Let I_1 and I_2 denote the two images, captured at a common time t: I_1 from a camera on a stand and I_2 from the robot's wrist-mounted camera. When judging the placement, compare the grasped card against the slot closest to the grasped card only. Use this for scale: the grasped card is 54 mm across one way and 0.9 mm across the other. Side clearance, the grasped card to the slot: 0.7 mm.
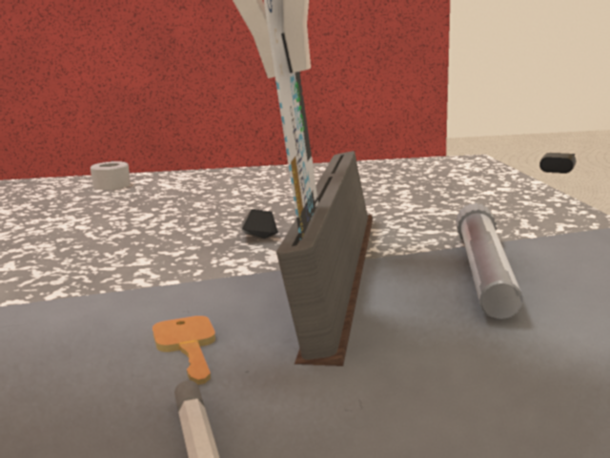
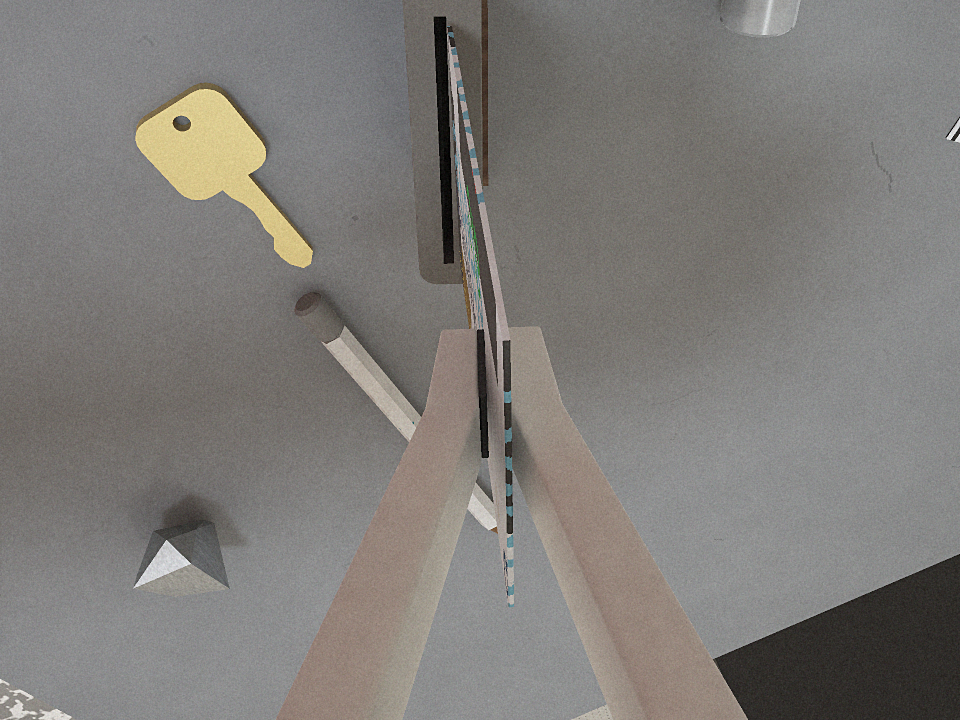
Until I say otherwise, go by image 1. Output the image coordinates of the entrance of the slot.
(305, 224)

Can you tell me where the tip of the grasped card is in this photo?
(309, 219)

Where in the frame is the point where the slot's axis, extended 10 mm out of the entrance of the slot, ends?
(300, 201)

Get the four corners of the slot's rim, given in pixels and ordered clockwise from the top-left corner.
(312, 207), (317, 206), (297, 245), (291, 246)

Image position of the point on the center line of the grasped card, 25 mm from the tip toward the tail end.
(301, 159)

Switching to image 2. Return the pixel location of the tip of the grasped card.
(456, 157)

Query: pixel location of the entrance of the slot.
(444, 151)

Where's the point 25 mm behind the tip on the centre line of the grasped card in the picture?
(467, 229)

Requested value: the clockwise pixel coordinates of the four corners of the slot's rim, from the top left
(433, 17), (446, 17), (454, 263), (443, 263)

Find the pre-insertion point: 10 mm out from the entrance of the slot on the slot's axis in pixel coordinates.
(444, 179)

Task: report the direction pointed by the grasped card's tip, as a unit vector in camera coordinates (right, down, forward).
[-0.11, -0.67, 0.74]

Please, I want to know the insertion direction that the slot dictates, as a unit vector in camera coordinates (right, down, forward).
[-0.02, -0.67, 0.74]

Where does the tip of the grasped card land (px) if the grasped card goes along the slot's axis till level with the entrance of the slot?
(456, 152)

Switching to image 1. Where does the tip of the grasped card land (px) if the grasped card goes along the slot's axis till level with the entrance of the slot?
(310, 223)

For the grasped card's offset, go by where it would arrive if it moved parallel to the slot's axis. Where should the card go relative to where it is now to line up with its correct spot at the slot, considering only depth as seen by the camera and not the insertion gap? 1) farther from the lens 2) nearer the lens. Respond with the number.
1

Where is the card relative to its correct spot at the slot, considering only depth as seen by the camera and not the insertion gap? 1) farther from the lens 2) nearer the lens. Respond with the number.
2

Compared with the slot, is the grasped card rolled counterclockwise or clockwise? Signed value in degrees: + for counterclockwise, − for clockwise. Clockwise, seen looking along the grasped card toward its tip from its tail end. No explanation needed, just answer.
1

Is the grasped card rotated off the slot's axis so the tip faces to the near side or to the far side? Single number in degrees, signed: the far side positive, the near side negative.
1

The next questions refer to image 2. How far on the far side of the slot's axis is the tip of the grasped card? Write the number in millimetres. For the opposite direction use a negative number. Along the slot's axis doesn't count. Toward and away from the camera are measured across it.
0.1
